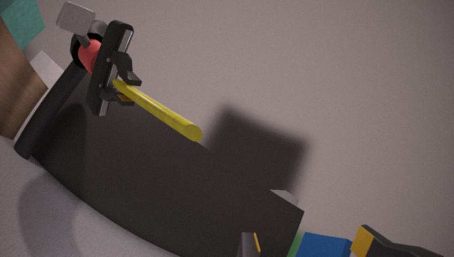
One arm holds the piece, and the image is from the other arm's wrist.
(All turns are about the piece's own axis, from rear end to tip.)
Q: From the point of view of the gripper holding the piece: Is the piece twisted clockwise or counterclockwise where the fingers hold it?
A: Counterclockwise
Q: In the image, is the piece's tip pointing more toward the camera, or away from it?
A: Toward
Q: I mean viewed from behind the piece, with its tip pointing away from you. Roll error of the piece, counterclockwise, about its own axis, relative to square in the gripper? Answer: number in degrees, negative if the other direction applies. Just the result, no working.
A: 25
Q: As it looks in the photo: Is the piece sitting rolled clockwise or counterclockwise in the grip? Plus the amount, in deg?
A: Clockwise, 25 degrees
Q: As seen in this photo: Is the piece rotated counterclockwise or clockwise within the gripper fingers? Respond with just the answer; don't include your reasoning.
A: Clockwise
